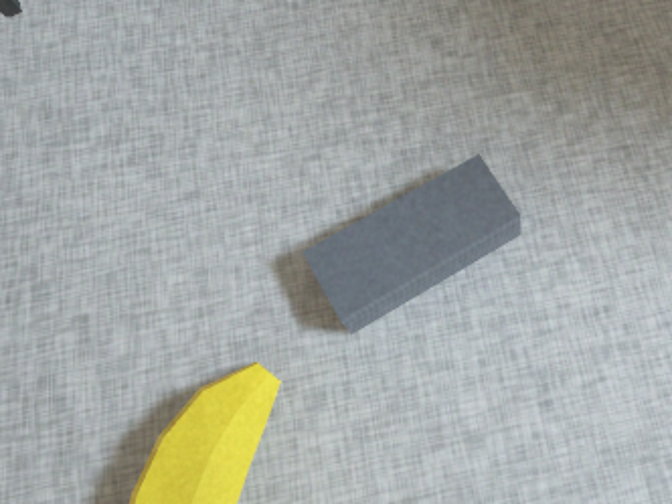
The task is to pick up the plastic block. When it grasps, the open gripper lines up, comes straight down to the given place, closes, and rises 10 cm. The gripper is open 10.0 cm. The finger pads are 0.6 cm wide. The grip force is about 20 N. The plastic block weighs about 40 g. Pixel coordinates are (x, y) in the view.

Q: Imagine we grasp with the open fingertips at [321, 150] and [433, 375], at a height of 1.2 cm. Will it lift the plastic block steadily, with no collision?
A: Yes.
